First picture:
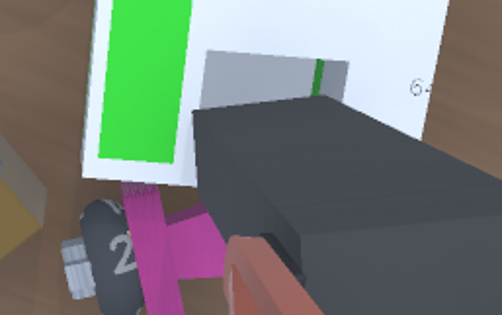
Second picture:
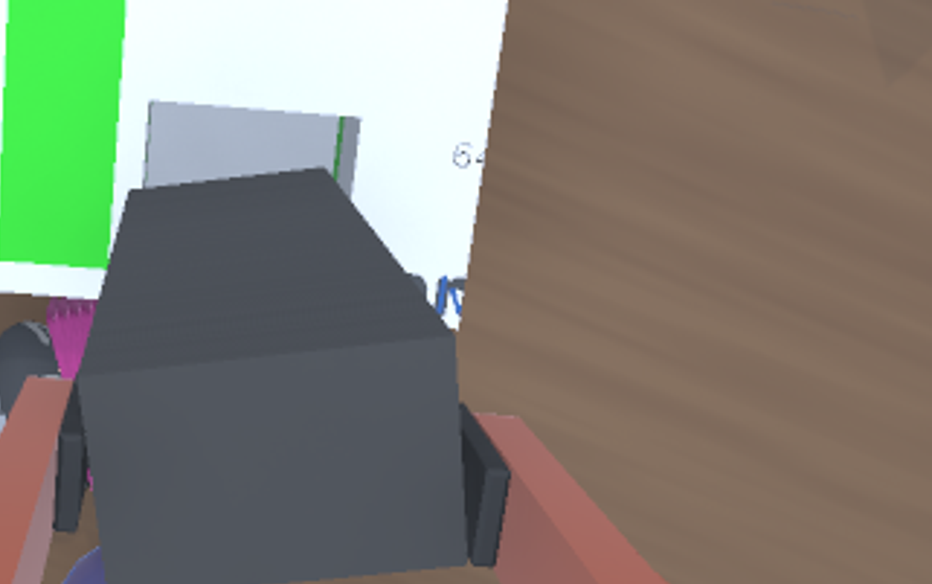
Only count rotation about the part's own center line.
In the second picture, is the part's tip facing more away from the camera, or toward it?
Away
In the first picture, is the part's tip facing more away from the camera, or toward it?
Away
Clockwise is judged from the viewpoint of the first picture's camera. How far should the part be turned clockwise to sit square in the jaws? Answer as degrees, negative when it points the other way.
11
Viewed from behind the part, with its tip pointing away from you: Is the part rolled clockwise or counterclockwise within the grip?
Counterclockwise
